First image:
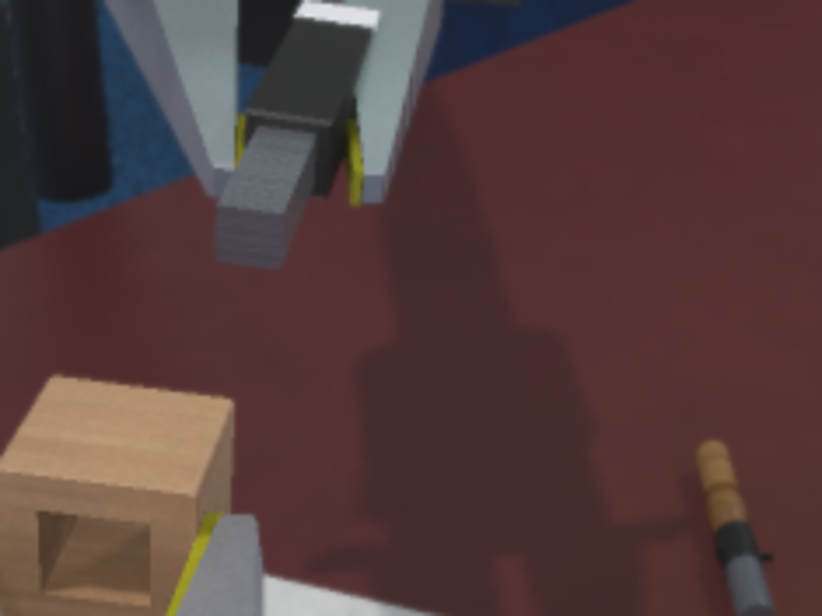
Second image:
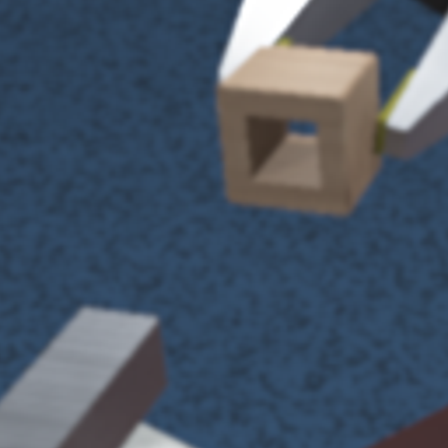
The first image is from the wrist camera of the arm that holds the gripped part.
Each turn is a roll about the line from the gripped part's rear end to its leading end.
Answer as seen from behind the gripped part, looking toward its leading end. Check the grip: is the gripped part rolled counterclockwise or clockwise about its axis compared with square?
clockwise
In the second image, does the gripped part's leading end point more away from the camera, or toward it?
toward
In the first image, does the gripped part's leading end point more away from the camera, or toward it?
away
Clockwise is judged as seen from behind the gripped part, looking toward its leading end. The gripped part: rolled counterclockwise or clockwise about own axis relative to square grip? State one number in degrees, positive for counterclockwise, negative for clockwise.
-9
